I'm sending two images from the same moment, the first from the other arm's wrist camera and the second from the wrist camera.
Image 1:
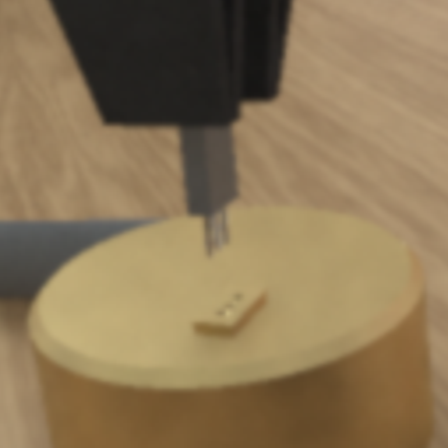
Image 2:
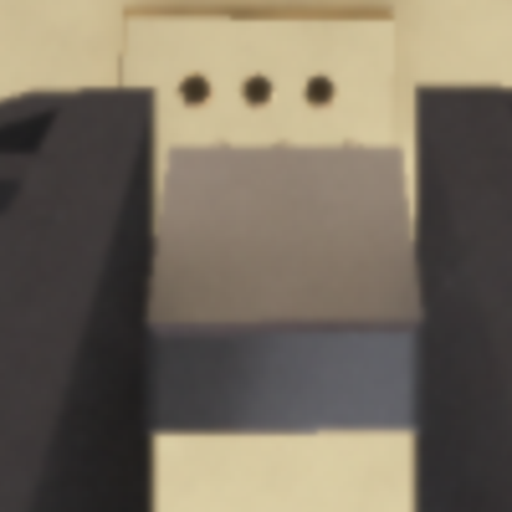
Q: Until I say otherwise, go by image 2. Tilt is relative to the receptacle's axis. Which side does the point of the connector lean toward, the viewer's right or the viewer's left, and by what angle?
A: The viewer's right, 4°

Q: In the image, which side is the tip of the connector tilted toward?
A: Right

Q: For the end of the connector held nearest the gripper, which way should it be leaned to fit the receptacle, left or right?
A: right
